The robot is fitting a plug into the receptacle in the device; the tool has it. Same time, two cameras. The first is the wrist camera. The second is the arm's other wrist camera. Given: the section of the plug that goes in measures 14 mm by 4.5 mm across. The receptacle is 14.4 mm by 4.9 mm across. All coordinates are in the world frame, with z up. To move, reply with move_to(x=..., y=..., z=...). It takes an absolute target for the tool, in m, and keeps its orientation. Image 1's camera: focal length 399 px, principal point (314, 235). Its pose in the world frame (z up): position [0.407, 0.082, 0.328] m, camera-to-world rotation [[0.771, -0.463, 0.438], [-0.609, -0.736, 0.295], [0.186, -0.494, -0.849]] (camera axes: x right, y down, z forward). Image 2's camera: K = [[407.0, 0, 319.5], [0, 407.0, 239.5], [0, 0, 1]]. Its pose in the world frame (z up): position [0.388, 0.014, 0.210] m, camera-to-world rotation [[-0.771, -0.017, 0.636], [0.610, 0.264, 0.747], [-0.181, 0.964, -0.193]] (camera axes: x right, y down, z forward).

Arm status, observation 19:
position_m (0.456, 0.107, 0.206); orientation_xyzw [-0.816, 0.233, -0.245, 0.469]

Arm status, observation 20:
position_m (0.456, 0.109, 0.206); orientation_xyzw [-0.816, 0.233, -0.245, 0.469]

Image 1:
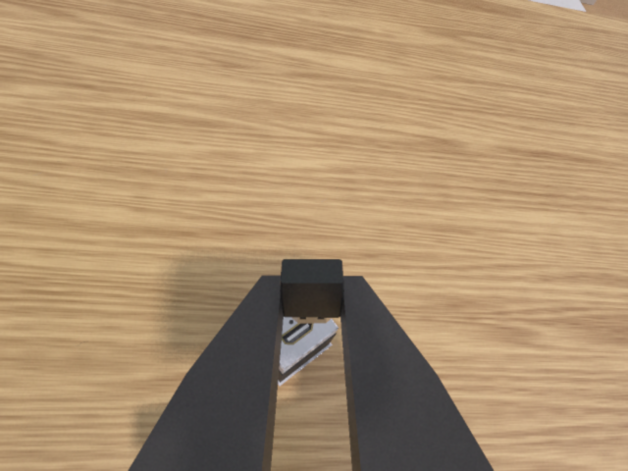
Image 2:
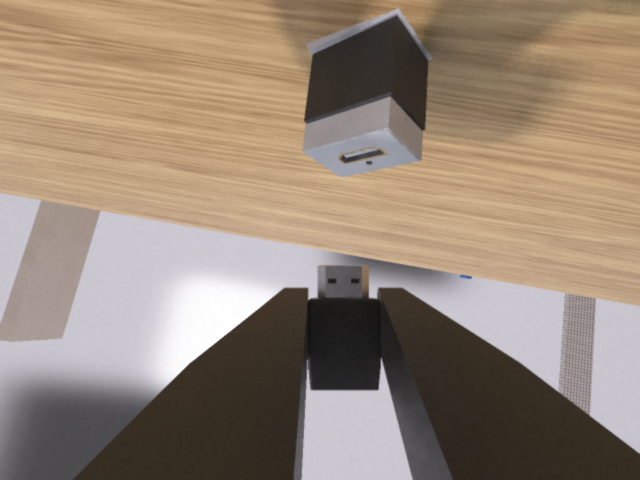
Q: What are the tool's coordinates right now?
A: (0.456, 0.109, 0.206)

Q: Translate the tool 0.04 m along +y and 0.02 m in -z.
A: move_to(x=0.456, y=0.149, z=0.186)

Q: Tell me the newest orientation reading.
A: [-0.816, 0.233, -0.245, 0.469]
